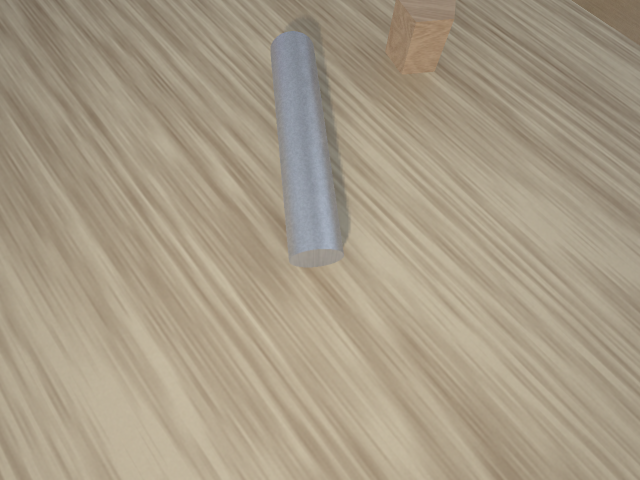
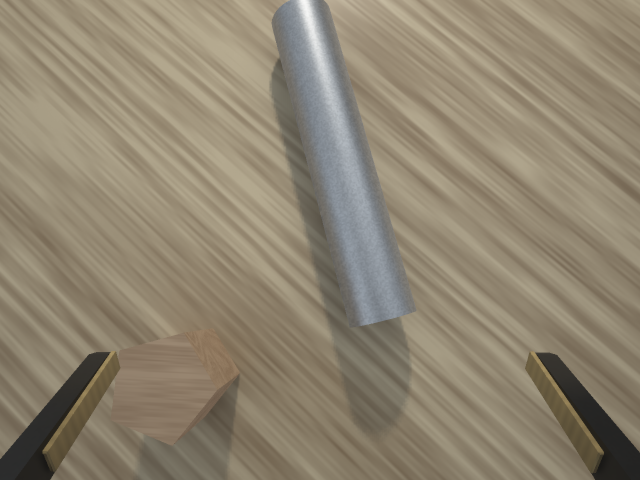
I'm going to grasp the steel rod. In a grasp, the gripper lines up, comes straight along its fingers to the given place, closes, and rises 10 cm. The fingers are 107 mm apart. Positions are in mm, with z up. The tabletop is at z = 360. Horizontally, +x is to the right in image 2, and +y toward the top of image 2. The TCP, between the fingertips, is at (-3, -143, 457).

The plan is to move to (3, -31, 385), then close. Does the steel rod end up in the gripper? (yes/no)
no

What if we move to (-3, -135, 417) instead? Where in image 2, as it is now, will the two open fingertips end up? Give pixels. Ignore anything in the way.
(174, 323) and (470, 323)

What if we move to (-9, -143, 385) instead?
(184, 340) and (431, 340)

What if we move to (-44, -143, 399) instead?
(86, 342) and (354, 343)

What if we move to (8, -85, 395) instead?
(225, 203) and (472, 203)

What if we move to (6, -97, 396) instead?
(217, 230) and (469, 230)

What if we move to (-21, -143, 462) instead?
(37, 361) and (465, 362)

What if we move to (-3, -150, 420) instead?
(168, 366) and (477, 367)
